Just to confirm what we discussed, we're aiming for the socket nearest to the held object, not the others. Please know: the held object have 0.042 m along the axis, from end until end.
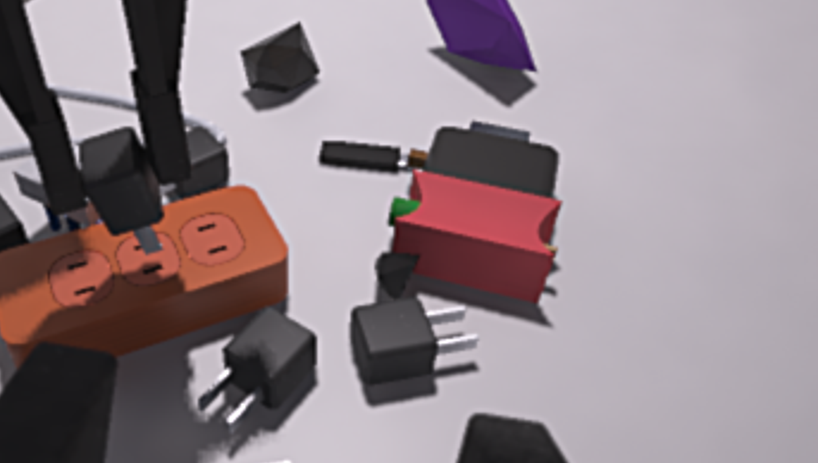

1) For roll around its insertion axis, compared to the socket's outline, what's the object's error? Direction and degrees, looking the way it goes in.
Clockwise 10°

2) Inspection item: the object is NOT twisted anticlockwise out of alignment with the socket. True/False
True

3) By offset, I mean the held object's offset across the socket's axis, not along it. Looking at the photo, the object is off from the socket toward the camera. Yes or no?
Yes

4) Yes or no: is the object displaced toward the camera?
Yes

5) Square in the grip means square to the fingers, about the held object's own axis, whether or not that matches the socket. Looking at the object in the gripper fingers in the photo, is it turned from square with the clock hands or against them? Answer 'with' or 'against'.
with

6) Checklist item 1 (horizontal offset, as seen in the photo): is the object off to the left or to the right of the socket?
Right

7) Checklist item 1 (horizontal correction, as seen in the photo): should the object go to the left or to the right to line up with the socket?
Left

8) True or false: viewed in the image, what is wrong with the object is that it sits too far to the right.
True

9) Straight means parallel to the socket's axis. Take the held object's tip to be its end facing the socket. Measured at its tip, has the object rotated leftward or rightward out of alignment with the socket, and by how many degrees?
Rightward, 12°
